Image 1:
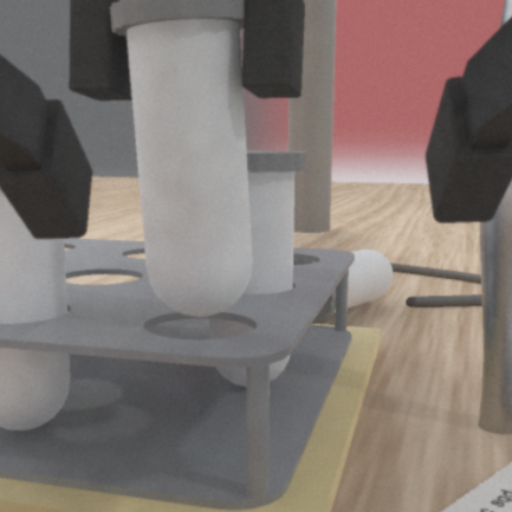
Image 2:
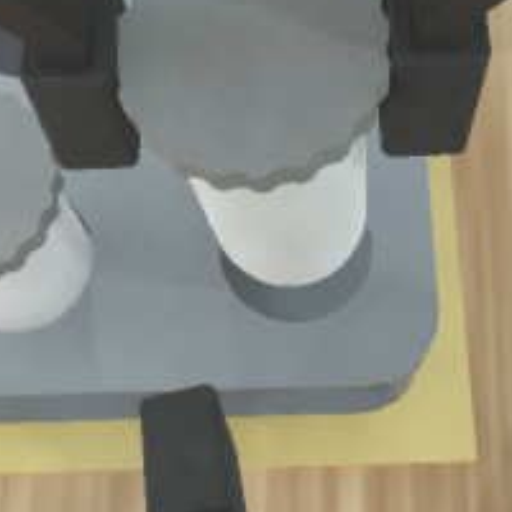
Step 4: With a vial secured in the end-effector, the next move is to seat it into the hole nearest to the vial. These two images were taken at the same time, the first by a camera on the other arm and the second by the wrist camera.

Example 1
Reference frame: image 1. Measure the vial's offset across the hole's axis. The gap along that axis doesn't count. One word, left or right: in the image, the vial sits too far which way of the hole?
right
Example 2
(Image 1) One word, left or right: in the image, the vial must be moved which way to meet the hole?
left
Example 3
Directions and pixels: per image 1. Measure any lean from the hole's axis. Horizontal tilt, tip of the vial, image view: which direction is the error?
Right
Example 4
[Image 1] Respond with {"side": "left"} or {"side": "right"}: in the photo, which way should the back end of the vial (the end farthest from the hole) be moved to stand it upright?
{"side": "right"}
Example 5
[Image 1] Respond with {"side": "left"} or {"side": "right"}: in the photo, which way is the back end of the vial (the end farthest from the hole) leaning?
{"side": "left"}
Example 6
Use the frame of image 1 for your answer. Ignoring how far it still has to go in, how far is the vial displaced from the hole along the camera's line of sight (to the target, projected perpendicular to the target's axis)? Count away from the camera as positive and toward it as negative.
+2.4 mm
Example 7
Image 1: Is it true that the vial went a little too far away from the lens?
Yes
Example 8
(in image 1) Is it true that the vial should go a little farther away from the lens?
No
